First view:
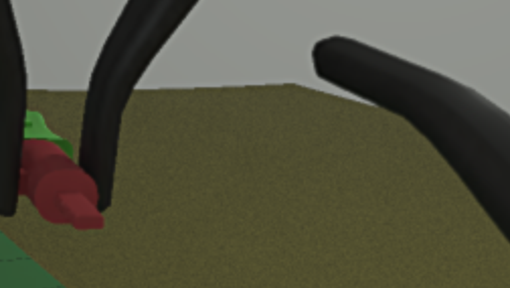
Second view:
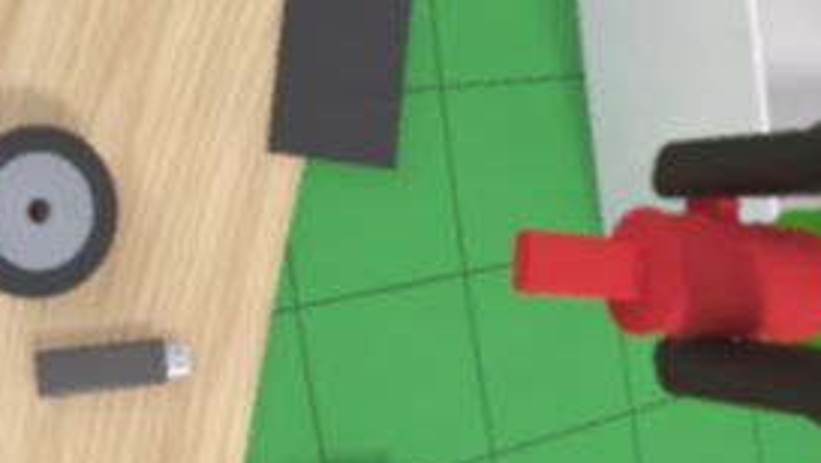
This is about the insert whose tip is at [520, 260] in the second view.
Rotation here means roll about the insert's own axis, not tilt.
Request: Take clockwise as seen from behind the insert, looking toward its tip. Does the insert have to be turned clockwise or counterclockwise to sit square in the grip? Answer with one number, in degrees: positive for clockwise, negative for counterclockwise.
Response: -2

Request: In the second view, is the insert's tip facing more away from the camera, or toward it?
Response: toward

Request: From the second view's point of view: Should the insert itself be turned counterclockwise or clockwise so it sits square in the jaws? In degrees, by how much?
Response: 2° clockwise
